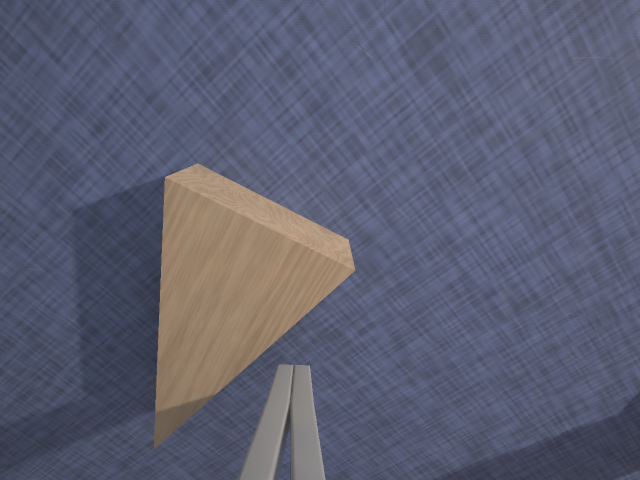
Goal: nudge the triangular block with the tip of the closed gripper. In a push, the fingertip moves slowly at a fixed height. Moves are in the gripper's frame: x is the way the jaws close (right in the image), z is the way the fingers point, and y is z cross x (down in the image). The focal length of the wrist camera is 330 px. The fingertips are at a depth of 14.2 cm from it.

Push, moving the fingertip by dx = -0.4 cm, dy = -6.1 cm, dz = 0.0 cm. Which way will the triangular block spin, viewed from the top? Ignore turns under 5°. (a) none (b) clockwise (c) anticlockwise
c

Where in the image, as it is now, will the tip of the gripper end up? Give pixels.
[284, 246]

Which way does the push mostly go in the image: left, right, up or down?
up

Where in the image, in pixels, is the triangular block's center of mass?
[230, 295]

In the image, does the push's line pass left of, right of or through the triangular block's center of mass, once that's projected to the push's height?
Right of it

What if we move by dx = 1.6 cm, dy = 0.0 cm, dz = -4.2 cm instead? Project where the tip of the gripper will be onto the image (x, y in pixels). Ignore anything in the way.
[335, 478]

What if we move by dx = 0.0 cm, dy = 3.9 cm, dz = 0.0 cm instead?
[292, 442]

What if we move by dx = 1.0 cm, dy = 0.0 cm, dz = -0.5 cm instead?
[317, 387]

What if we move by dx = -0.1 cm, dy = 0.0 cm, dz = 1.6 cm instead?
[295, 352]

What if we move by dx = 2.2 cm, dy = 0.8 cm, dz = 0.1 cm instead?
[342, 392]

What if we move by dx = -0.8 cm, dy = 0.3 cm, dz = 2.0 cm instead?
[279, 351]
